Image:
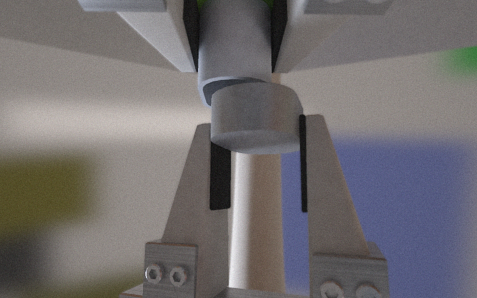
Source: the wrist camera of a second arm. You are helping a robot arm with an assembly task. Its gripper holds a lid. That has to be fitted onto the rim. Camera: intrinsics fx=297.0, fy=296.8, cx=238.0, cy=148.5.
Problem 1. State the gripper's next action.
Swing the lid's back end 2° further from the camera, pivoting on its leading end. Turn it 20° clockwise, as seen from its back end. Move the lid 8.3 mm to the left. Then guide it straight on.
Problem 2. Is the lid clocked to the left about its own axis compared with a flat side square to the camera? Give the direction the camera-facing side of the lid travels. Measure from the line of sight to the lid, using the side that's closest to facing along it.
yes
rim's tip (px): (234, 97)
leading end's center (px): (260, 105)
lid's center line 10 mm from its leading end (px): (260, 135)
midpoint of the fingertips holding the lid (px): (261, 123)
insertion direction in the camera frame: [0.00, -0.99, 0.15]
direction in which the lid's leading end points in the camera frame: [0.00, -0.98, 0.18]
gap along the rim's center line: 2.7 mm
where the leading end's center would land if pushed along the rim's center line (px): (259, 97)
